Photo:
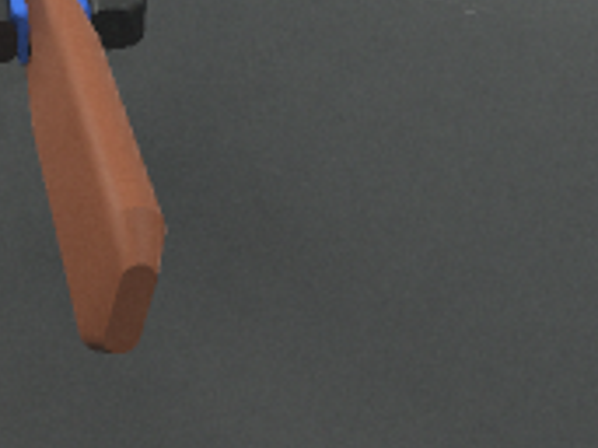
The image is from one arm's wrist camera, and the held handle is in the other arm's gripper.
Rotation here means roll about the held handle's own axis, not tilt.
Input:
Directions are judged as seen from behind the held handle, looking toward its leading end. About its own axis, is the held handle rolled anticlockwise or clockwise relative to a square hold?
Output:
Anticlockwise
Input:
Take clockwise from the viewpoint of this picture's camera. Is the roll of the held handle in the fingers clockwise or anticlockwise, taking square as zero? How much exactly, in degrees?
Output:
Clockwise, 17°
